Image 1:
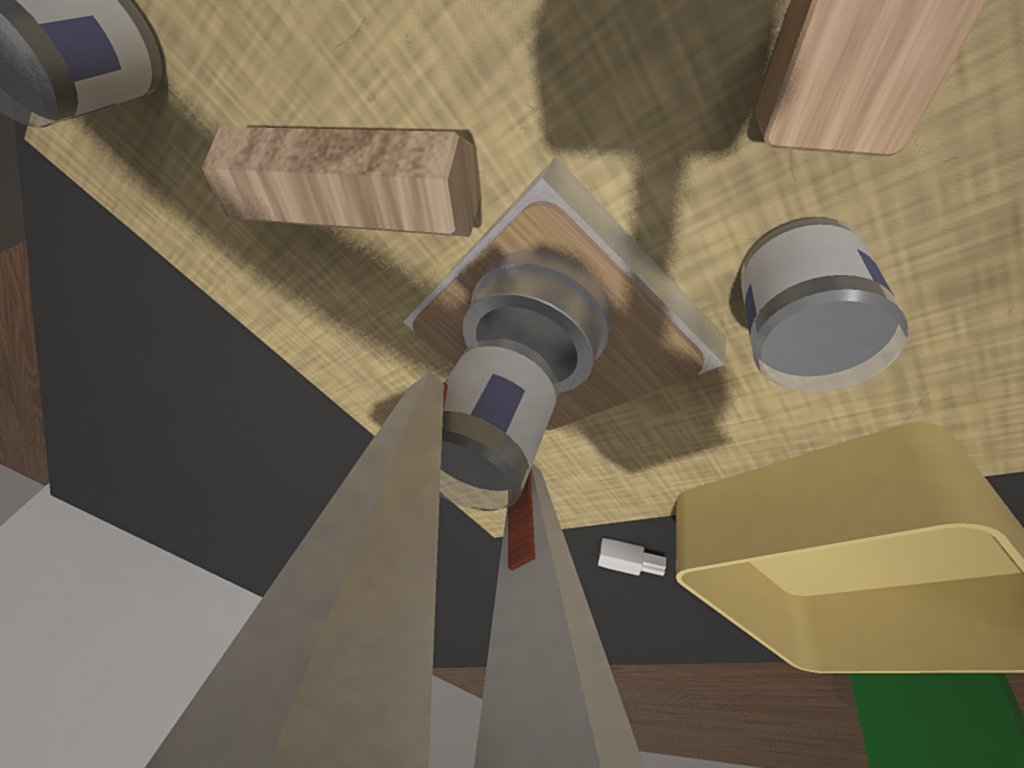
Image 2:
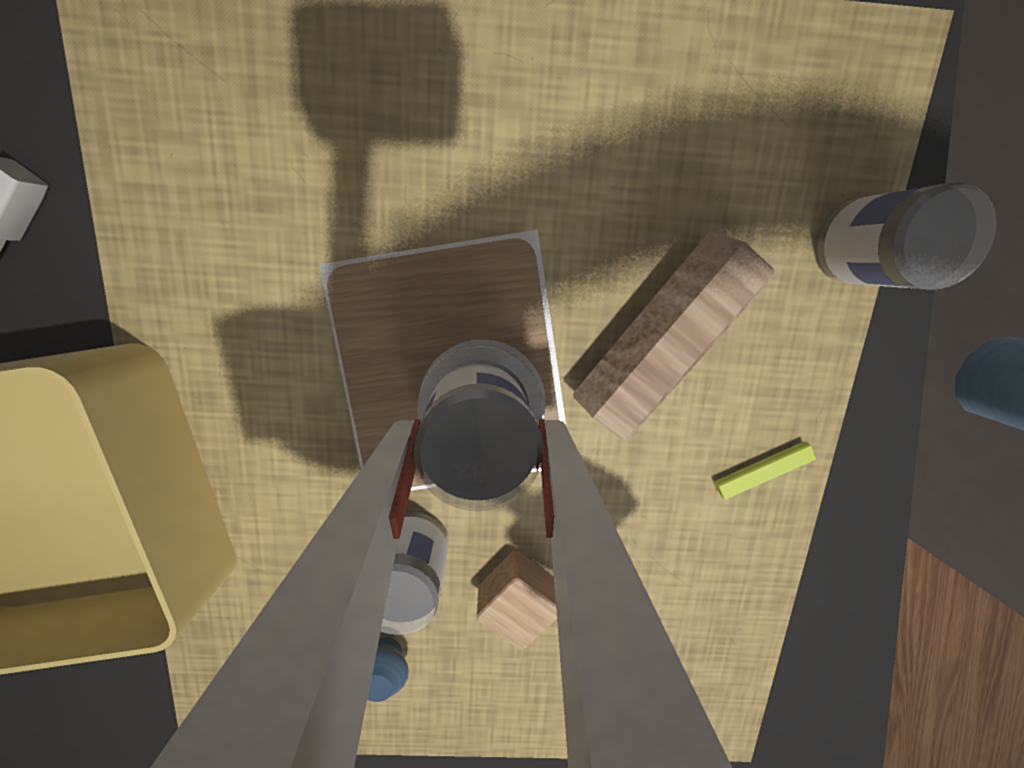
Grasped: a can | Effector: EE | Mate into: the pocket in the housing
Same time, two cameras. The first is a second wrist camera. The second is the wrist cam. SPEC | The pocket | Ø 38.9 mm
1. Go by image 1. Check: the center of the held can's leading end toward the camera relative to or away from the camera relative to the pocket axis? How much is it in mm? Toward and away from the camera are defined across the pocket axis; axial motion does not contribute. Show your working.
Leading end at (510, 375), pocket at (525, 348)
Gap along the axis ≈ 12.6 mm
Pushed straight in, it lands at (522, 350)
Its miss has a component of 2.5 px away from the camera
Scale that way ≈ 1.77 px/mm
Offset = 2.5 / 1.77 = 1.4 mm
Final answer: 1.4 mm away
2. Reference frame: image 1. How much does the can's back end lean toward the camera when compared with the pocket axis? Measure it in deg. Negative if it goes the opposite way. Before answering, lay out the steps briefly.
If it were straight, the can would be seen about 54° from end-on
It's seen about 47° from end-on
Its back end leans 54 - 47 = 7° toward the camera, so its leading end points away from the camera
Final answer: +7
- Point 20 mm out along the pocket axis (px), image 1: (506, 390)
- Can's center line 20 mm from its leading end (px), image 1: (490, 416)
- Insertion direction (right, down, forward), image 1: [0.34, -0.74, 0.58]
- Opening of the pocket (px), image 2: (480, 409)
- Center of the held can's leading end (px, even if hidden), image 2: (477, 411)
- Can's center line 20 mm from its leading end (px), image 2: (478, 427)
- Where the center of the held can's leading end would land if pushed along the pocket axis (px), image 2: (480, 405)
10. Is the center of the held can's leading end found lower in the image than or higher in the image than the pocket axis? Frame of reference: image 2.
Higher
